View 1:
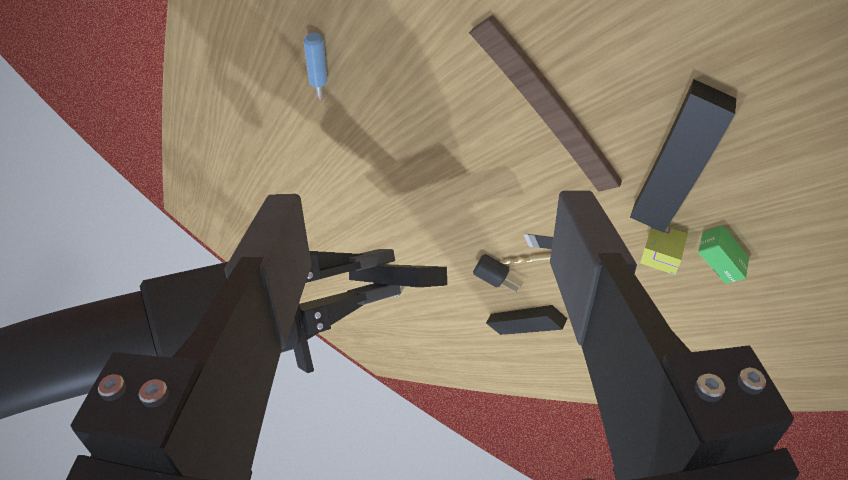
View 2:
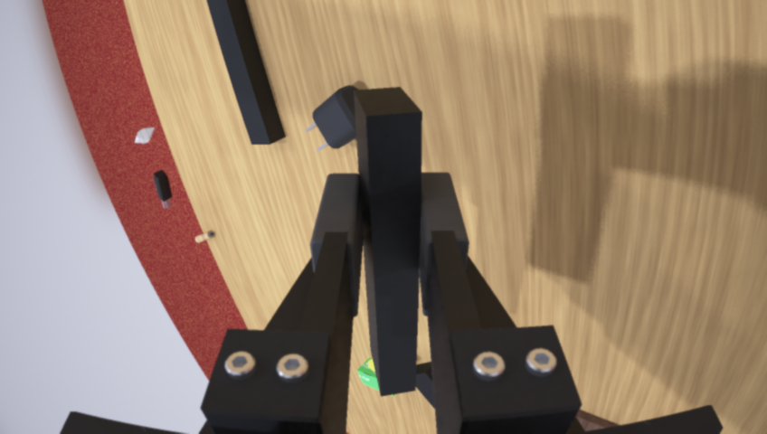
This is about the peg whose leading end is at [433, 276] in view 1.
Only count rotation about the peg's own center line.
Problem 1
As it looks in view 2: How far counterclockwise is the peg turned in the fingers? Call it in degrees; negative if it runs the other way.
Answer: 11
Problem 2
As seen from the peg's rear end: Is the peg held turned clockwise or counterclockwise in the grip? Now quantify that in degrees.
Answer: counterclockwise, 11°
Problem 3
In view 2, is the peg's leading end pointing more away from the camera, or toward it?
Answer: away
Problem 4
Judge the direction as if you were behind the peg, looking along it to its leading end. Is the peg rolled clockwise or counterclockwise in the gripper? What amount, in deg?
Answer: counterclockwise, 11°
